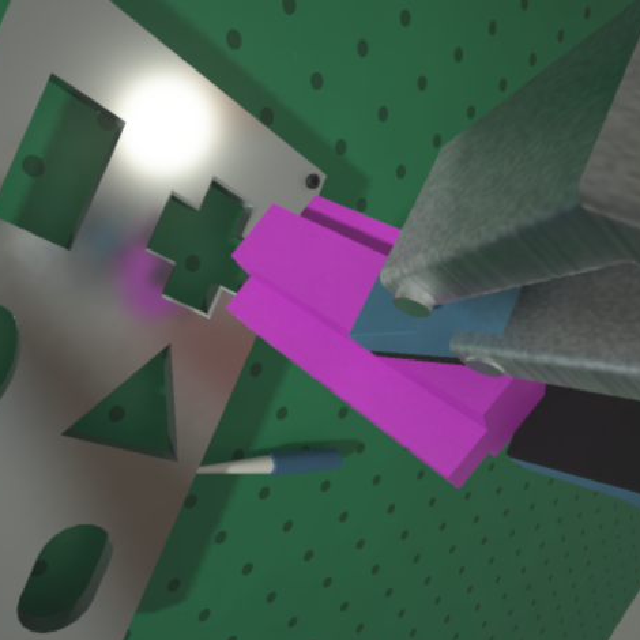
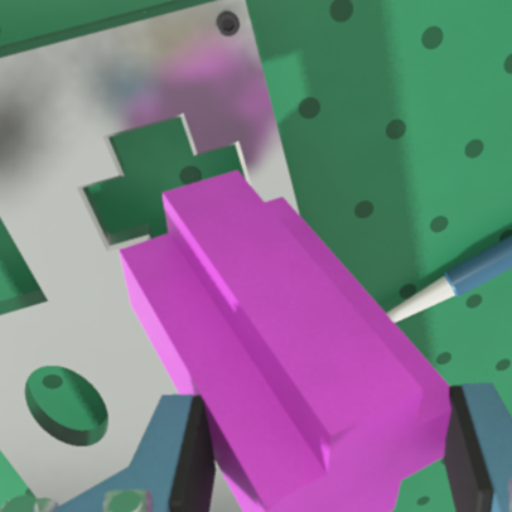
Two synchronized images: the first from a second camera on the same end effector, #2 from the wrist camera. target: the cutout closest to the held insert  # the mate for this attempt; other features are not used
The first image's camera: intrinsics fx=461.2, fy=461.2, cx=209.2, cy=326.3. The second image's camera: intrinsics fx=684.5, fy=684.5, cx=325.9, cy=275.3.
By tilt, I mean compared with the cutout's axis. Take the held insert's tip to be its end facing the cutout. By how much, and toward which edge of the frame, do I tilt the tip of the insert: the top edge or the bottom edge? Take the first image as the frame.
17° toward the bottom edge
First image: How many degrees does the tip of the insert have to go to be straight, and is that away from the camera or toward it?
12°, away from the camera
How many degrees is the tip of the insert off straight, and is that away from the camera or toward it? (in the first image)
12°, toward the camera
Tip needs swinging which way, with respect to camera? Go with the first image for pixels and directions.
Away from the camera.
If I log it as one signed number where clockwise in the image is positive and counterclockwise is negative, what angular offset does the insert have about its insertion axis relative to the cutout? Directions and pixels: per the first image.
10°
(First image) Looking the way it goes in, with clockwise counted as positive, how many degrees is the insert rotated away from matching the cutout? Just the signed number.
+10
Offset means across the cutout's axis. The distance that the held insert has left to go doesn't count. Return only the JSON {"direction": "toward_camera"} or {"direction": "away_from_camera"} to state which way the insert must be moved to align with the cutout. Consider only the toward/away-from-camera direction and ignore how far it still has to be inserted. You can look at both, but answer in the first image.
{"direction": "toward_camera"}
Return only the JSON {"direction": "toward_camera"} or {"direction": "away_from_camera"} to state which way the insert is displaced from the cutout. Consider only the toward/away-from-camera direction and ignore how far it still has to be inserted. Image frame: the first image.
{"direction": "away_from_camera"}
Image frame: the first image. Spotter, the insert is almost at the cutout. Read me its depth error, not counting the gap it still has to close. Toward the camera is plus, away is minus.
-7 mm
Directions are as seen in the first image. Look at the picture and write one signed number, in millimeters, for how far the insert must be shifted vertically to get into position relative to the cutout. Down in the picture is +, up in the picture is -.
-2 mm
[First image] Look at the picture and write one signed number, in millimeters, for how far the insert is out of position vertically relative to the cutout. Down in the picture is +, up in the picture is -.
+2 mm
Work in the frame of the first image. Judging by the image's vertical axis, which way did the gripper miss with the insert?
Down
